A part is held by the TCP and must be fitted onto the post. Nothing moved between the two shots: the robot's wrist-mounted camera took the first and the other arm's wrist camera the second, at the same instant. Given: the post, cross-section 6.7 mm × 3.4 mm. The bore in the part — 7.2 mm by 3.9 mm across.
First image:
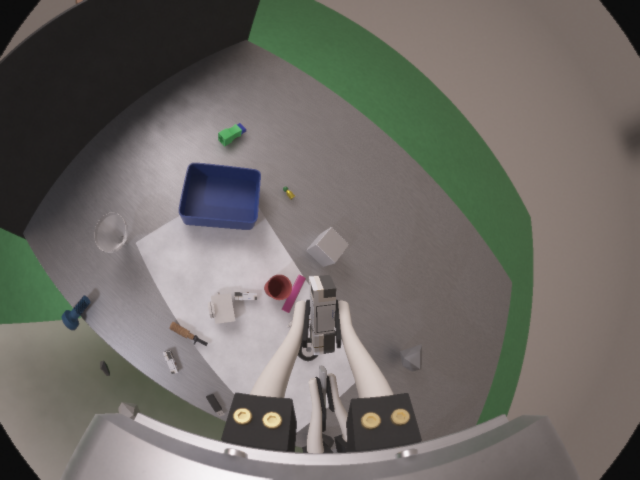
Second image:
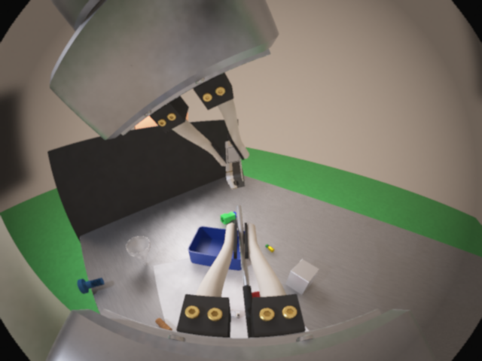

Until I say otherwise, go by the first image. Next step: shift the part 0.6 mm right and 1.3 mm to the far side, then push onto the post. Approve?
Not yet. That move goes the wrong way. Roll the part 15° counterclockwise, as seen from its back end. Move the part 0.6 mm right and 1.3 mm to the near side. Then guide it straight on.
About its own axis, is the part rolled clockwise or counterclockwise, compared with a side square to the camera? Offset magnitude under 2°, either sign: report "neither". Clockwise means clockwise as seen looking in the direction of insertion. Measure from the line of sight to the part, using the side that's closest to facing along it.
counterclockwise
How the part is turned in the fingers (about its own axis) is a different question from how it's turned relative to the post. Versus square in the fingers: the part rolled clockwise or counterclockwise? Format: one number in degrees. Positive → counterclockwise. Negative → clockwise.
+11
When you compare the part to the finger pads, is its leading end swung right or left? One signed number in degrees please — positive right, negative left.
0
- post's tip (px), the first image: (322, 368)
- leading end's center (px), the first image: (321, 344)
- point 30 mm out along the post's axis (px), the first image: (323, 334)
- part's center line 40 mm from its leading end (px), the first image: (322, 284)
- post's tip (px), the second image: (238, 206)
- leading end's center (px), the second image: (236, 183)
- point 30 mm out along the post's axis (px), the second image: (235, 172)
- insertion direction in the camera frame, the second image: [0.09, 0.82, -0.56]
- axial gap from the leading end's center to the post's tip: 20.5 mm
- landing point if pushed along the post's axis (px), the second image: (238, 207)
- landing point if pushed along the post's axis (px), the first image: (321, 366)
